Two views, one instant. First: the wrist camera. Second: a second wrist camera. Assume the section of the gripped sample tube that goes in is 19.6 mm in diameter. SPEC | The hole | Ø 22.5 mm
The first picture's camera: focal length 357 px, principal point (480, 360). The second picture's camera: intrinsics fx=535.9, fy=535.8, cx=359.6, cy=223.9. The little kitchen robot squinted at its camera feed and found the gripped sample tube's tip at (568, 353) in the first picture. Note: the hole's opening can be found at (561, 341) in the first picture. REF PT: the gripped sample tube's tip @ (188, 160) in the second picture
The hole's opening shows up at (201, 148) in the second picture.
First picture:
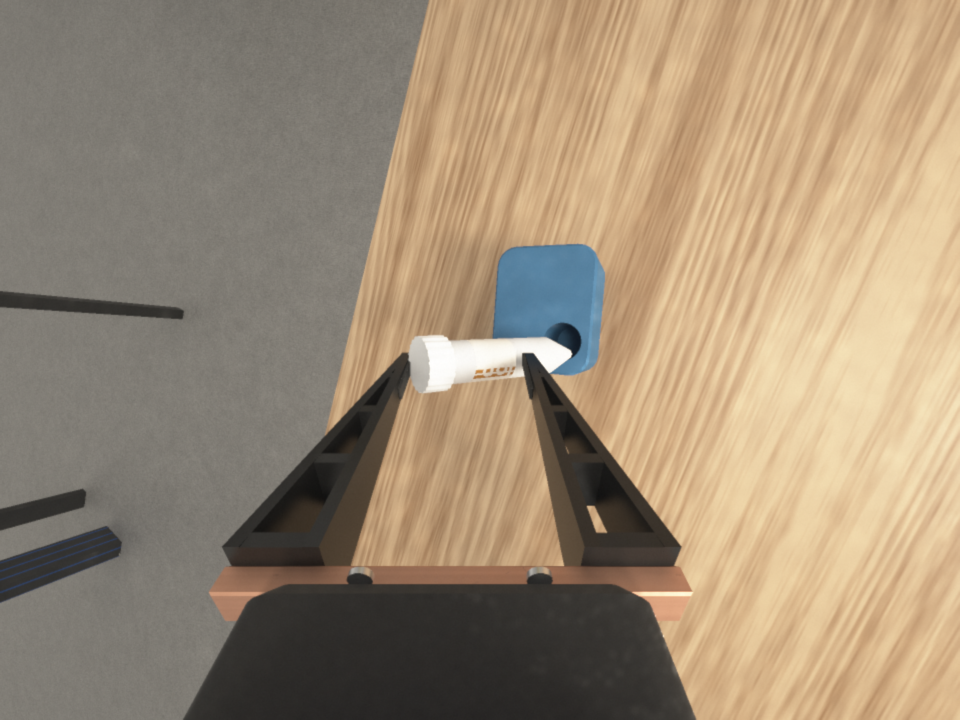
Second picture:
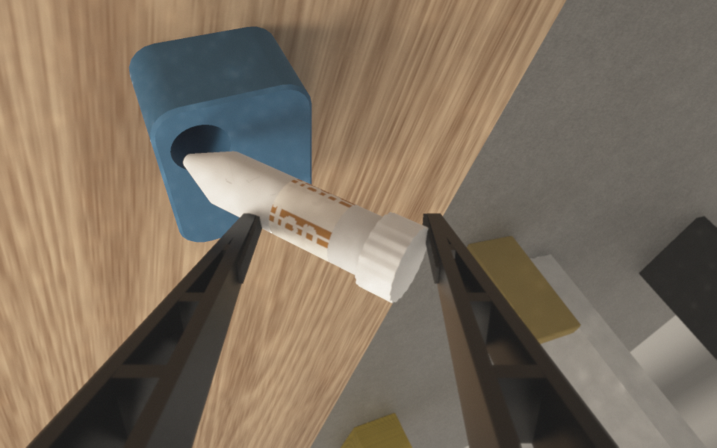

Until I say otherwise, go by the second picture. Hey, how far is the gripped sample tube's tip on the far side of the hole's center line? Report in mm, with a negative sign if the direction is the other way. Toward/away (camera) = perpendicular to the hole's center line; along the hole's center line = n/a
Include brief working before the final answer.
Leading end at (188, 160), hole at (201, 148)
Gap along the axis ≈ 11.5 mm
Pushed straight in, it lands at (180, 139)
Its miss has a component of 14.8 px closer to the camera
Scale that way ≈ 2.06 px/mm
Offset = 14.8 / 2.06 = 7.2 mm
So: -7.2

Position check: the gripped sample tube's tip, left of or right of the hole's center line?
Left

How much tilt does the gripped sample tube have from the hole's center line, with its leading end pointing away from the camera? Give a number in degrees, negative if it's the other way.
3

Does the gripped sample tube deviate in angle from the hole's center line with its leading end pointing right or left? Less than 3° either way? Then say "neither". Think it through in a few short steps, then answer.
Leading end at (188, 160)
50 mm back along its center line: (304, 215)
If it were straight, that would be at (229, 270)
The difference has a component of 90.8 px right
At about 3.27 px/mm, that's 90.8 / 3.27 = 27.8 mm
Its rear end leans asin(27.8 / 50) = 34° that way, so its leading end points left
So: Left
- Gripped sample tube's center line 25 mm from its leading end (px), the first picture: (533, 356)
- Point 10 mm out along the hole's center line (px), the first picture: (558, 341)
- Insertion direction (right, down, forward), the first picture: [0.42, -0.02, 0.91]
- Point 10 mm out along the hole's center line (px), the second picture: (208, 166)
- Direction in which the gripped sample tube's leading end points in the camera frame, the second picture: [-0.85, -0.39, 0.35]
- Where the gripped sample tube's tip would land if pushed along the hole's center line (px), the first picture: (571, 353)

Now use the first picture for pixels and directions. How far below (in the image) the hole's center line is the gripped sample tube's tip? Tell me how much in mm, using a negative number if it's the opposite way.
7.0

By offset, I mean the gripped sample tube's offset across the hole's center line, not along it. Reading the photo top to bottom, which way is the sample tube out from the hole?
Toward the bottom
